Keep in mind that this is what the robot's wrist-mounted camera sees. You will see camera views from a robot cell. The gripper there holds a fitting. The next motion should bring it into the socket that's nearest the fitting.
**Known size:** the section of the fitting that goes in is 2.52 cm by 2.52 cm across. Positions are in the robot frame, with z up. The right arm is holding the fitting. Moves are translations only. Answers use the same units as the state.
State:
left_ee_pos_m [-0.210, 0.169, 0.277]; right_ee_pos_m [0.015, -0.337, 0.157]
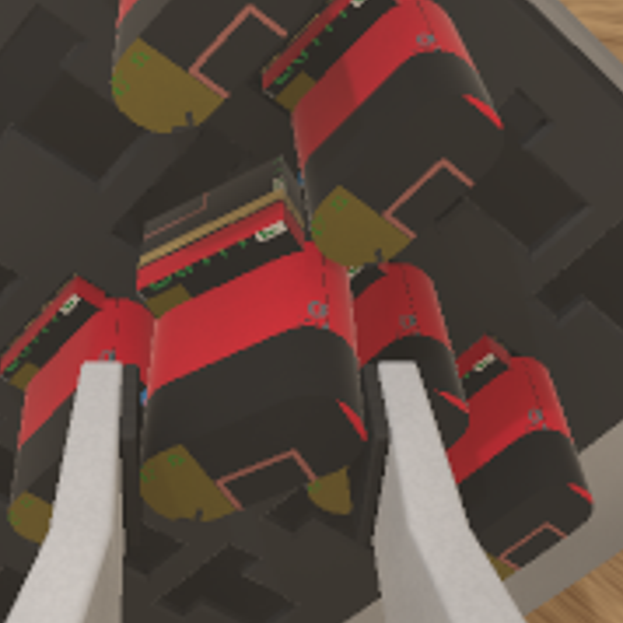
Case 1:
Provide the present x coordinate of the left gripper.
-0.210 m
